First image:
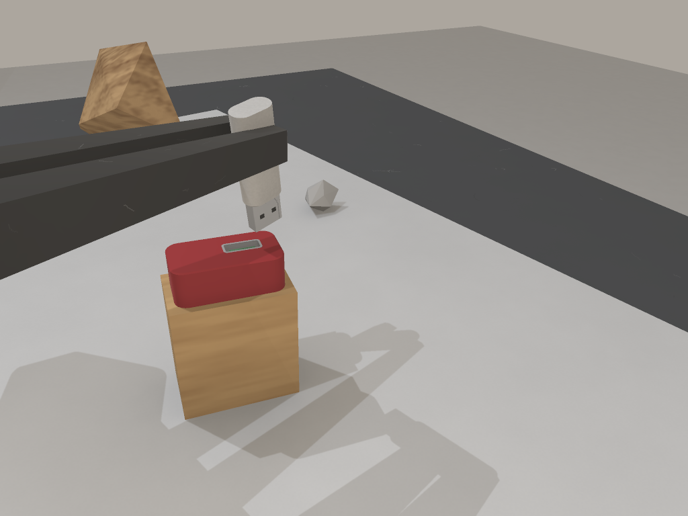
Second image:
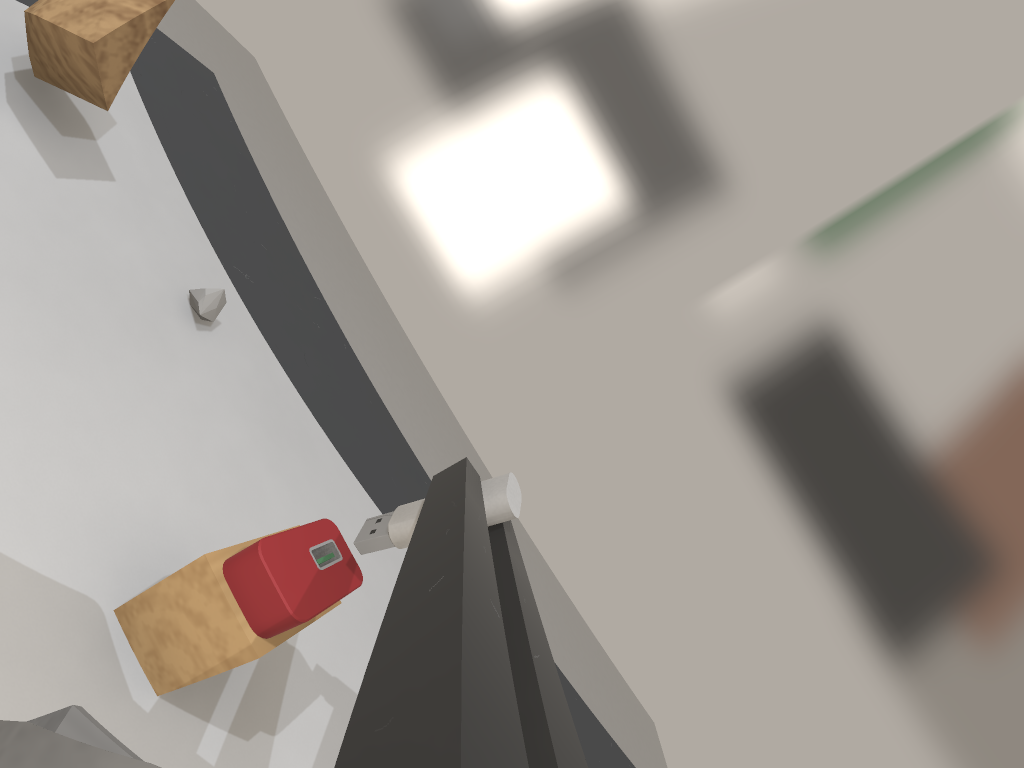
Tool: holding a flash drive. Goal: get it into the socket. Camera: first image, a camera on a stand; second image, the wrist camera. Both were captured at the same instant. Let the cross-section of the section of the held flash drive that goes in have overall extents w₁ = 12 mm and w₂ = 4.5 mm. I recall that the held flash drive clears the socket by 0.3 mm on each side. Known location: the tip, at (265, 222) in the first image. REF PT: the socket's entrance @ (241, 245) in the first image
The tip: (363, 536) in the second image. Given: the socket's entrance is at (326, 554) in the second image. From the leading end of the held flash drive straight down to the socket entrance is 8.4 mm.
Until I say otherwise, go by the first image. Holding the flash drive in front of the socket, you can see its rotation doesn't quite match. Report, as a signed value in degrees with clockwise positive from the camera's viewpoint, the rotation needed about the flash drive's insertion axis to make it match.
+24.0 degrees

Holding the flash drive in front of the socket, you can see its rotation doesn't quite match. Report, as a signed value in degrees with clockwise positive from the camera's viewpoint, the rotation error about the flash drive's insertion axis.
-24.0 degrees

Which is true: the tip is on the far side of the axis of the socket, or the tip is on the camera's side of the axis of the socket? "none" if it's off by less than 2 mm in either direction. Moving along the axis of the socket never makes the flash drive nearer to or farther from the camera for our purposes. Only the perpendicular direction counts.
none

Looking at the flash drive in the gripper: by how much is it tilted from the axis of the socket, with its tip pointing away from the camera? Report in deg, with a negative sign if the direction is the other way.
12.6

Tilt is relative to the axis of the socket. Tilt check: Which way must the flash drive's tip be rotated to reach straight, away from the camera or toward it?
The tip must be rotated 12.6° toward the camera.

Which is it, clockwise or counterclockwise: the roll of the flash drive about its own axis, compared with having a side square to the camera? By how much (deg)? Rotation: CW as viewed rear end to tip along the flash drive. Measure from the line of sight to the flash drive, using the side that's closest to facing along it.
34.3° counterclockwise

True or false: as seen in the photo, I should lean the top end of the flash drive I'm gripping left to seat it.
False

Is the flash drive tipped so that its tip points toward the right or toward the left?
Its tip points toward the right.

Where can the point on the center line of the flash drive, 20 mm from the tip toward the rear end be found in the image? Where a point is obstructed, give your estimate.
(259, 177)

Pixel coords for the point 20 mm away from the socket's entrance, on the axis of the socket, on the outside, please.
(238, 195)

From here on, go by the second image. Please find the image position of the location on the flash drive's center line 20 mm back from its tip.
(423, 520)

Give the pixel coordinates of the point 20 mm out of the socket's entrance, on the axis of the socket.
(383, 523)

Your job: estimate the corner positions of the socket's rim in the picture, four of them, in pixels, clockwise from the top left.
(310, 550), (332, 541), (341, 557), (319, 568)

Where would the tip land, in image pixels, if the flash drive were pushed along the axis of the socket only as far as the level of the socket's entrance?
(341, 548)

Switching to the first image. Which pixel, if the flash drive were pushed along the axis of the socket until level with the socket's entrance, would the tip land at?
(266, 242)

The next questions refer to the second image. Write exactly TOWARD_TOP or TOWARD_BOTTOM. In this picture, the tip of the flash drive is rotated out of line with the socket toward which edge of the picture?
TOWARD_TOP

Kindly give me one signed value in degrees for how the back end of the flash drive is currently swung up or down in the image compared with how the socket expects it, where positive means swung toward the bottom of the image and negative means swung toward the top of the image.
+11.3°
